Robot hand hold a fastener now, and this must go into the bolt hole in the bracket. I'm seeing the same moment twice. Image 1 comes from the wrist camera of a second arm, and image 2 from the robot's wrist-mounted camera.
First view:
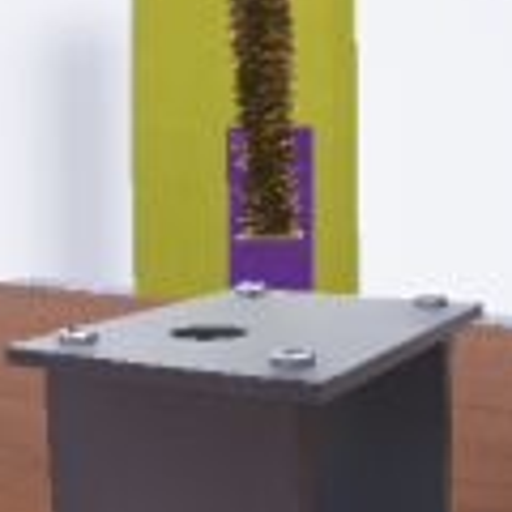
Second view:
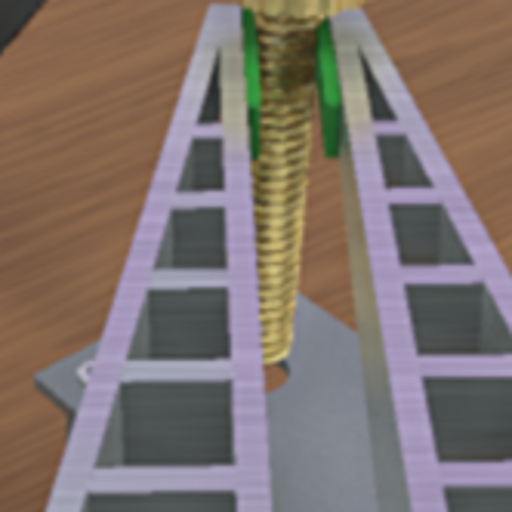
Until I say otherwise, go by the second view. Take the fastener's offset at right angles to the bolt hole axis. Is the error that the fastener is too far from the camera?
No
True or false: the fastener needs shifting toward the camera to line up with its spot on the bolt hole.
False
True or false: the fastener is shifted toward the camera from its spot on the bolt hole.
True
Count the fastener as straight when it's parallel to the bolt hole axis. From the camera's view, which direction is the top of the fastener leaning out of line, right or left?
Right
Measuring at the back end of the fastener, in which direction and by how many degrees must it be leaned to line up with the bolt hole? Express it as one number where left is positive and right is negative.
+2.2°
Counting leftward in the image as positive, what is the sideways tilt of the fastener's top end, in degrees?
-2.2°
